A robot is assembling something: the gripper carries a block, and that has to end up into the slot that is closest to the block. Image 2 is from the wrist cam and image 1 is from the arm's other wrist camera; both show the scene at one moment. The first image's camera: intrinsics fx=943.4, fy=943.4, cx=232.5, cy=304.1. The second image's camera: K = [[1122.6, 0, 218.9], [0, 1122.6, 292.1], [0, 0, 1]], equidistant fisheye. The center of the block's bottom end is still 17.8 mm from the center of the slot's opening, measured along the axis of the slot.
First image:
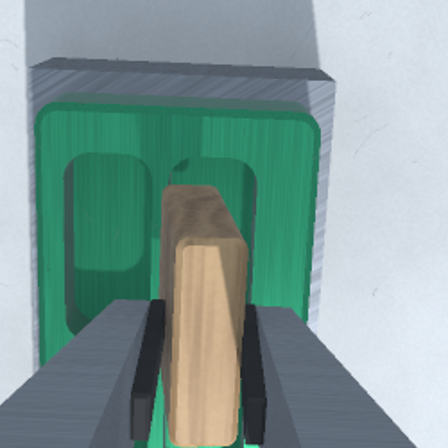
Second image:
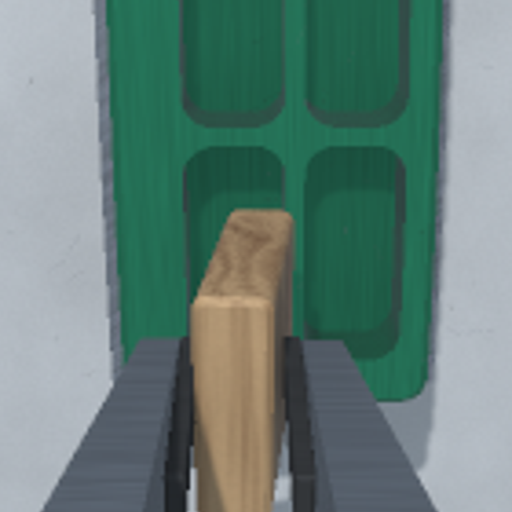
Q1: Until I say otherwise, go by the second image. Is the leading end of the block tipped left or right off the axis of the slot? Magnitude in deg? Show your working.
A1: Leading end at (260, 306)
30 mm back along its center line: (239, 391)
If it were straight, that would be at (264, 391)
The difference has a component of 25.0 px left
At about 7.78 px/mm, that's 25.0 / 7.78 = 3.2 mm
Its tail end leans asin(3.2 / 30) = 6° that way, so its leading end points right
So: right, 6 deg

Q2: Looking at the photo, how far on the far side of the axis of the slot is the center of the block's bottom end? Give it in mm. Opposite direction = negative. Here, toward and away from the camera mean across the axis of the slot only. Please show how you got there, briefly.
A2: The second image: leading end at (260, 306), slot at (235, 257)
The first image: leading end at (187, 271), slot at (210, 255)
Let g be the gap along the axis, d the offset away from the second image's camera, and s the offset to the right in the second image
s ≈ 4.0 mm
In the second image it looks 7.4 mm out along the axis: 0.33 g + 0.95 d - 0.03 s = 7.4
In the first image it looks 3.0 mm out along the axis: 0.27 g - 0.96 d - 0.01 s = 3.0
Solving: g = 17.6 mm, d = 1.8 mm
So: +1.8

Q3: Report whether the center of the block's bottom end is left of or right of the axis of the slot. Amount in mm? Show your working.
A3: Leading end at (260, 306), slot at (235, 257)
Gap along the axis ≈ 17.8 mm
Pushed straight in, it lands at (259, 267)
Its miss has a component of 23.9 px right
Scale that way ≈ 5.96 px/mm
Offset = 23.9 / 5.96 = 4.0 mm
So: right, 4.0 mm
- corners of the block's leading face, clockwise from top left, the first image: (167, 188), (214, 189), (206, 349), (161, 349)
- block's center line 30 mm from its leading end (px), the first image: (203, 329)
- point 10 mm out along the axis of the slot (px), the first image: (210, 269)
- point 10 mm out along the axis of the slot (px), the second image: (234, 277)
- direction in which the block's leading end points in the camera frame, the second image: [0.13, -0.36, 0.93]
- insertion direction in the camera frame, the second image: [0.02, -0.35, 0.93]
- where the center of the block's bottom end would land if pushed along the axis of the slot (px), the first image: (190, 245)

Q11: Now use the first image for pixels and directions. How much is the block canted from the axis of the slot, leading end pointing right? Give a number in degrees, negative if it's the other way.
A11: -6

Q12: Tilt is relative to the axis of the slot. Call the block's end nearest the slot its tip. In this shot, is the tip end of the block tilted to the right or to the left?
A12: It's tilted to the left.
